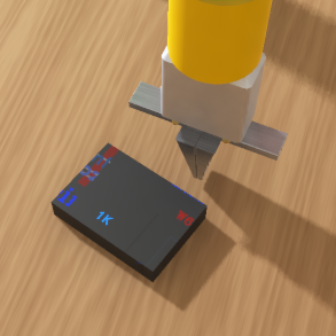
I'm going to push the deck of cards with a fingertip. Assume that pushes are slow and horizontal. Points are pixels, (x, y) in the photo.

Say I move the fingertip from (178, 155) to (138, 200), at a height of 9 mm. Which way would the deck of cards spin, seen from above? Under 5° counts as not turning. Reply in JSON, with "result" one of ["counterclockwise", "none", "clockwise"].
{"result": "none"}
